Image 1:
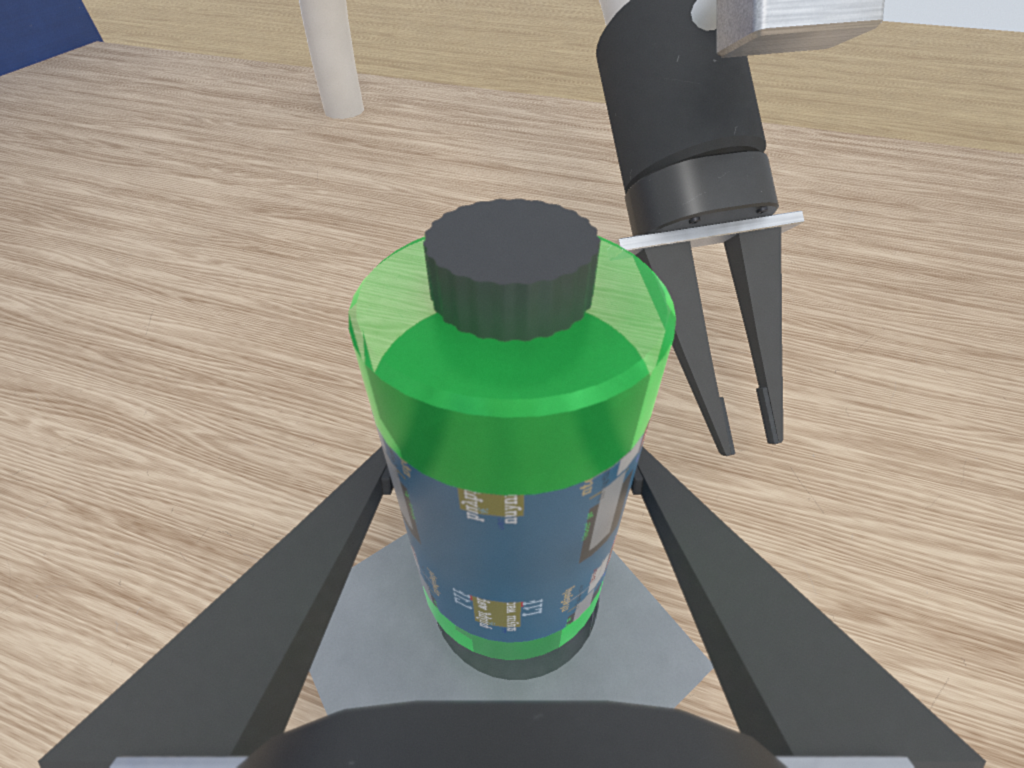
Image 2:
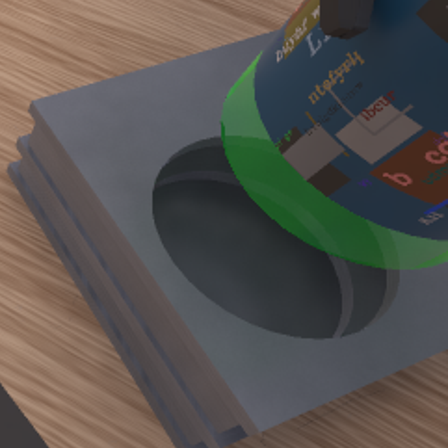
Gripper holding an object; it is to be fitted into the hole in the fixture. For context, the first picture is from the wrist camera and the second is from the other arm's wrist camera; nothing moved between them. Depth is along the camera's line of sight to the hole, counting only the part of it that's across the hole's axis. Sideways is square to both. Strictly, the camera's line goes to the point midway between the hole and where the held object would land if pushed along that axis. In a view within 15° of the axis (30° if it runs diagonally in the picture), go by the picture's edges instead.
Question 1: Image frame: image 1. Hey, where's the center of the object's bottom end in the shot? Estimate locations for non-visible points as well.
[512, 564]

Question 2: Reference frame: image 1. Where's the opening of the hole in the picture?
[515, 584]

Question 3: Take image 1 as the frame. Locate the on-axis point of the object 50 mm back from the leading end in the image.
[512, 488]

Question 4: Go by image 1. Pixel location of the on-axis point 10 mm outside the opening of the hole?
[515, 576]

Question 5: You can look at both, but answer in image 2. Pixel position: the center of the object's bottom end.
[347, 155]

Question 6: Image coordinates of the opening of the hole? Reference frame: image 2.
[271, 227]

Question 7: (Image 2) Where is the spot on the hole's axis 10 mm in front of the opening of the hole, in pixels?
[291, 209]

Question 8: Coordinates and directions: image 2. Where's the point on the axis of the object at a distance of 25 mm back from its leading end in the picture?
[423, 96]

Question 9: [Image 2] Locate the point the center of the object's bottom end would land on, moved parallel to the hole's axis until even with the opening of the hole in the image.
[276, 218]

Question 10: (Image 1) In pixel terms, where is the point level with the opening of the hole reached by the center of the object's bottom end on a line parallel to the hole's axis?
[512, 593]

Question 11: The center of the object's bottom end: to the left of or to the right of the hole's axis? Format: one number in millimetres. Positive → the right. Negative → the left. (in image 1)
-1.5

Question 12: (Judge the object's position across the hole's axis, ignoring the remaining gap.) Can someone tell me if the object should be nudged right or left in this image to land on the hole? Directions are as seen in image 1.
It should be nudged right.

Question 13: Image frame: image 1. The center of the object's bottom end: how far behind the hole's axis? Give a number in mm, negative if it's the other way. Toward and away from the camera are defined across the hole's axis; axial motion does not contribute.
-3.5

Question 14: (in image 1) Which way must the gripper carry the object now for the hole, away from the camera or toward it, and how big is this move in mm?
Away from the camera, 3.5 mm.

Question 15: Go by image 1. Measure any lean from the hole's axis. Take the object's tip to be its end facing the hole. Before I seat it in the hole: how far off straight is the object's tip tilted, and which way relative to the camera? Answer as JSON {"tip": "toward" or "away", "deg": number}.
{"tip": "toward", "deg": 5}

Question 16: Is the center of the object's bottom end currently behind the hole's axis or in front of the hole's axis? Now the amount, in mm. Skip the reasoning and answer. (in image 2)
Behind, 3.7 mm

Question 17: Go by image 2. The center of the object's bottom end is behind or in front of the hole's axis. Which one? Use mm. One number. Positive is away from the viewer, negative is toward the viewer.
3.7
